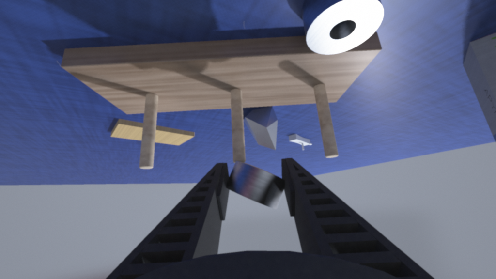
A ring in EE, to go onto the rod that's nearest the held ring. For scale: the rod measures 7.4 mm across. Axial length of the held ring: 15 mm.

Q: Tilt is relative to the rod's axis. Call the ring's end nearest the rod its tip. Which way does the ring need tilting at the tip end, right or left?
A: Left
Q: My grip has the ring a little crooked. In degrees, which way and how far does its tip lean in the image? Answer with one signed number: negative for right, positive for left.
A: -26°
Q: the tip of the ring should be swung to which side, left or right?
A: left
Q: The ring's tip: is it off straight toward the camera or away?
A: Toward, by 4°.
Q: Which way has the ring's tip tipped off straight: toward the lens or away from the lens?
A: Toward the lens, by 4°.
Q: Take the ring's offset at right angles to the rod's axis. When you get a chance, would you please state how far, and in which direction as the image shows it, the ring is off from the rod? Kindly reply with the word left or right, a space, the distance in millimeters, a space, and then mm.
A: right 11.8 mm
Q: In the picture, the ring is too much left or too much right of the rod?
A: Too much right
